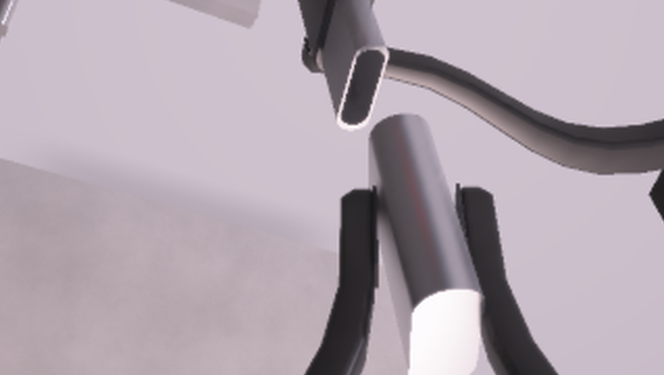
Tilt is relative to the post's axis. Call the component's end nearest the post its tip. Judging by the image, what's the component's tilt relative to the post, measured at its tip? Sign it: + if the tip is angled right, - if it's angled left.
2°
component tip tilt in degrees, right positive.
2
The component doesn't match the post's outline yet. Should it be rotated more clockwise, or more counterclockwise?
It should be rotated more clockwise.
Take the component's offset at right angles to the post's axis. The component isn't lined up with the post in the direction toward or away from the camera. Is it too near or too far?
Too far
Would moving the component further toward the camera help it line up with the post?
Yes
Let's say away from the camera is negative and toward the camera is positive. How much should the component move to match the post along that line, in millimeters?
+2.2 mm
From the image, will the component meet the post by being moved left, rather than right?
Yes
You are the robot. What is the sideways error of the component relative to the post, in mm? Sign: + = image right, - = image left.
+1.9 mm
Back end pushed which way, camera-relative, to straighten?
Toward the camera.
